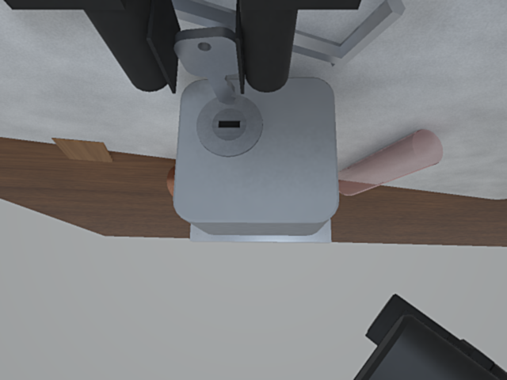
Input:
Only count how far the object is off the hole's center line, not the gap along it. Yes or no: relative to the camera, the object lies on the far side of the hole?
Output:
Yes

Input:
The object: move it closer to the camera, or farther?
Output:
Closer

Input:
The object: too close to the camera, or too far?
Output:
Too far

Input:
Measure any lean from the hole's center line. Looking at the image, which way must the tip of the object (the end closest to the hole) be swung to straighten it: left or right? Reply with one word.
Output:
left

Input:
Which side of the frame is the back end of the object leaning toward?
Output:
Left

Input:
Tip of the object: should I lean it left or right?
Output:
Left.

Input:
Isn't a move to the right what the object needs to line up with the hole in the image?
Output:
No

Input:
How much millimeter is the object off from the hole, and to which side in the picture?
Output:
3.0 mm to the right

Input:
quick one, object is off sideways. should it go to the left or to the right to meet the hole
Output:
to the left
